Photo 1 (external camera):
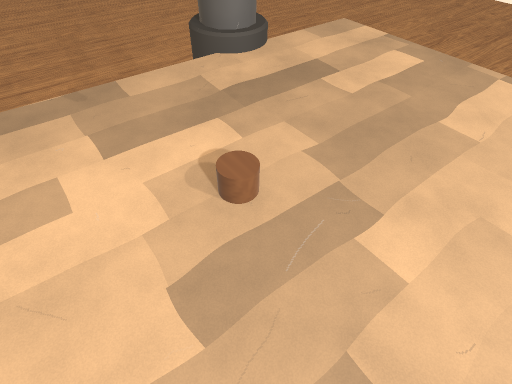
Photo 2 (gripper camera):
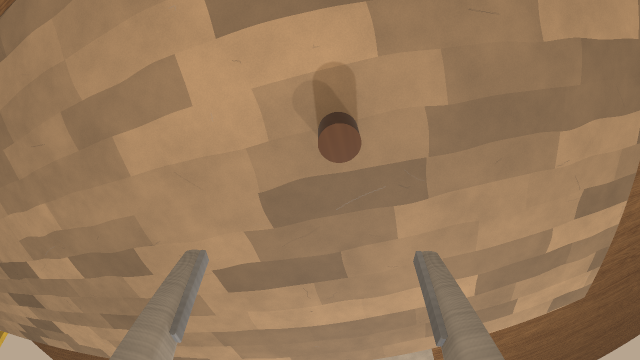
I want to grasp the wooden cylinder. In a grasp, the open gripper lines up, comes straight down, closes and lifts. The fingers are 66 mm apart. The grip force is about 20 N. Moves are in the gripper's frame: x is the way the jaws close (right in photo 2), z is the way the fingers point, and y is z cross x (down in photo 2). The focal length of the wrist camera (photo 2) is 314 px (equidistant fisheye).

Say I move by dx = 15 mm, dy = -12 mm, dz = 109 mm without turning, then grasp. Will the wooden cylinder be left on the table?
Yes

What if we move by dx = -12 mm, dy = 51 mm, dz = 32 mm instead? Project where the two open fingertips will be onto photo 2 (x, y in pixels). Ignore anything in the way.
(226, 281) and (357, 283)

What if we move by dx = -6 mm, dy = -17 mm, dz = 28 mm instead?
(206, 166) and (388, 166)

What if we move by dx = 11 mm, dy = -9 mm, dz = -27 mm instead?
(212, 308) and (484, 301)

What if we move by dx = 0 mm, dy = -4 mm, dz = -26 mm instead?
(179, 313) and (437, 317)

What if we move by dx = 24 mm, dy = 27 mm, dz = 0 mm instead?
(287, 307) and (458, 300)

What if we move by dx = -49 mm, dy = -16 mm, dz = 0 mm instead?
(77, 209) and (252, 217)

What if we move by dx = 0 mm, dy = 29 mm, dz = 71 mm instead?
(255, 201) and (375, 201)

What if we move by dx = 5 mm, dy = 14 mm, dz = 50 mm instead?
(254, 200) and (395, 200)
